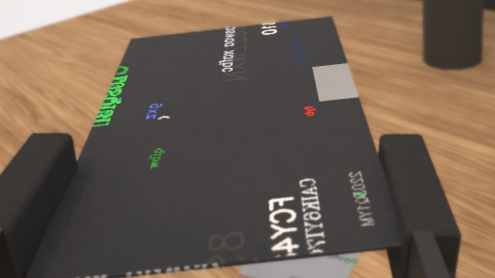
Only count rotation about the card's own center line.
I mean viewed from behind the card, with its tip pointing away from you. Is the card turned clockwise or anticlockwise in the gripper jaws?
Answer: Anticlockwise
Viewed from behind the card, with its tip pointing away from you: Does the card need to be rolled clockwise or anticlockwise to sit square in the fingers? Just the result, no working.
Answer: Clockwise
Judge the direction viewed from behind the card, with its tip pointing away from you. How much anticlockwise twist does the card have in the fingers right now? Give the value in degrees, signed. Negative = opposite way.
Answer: +5
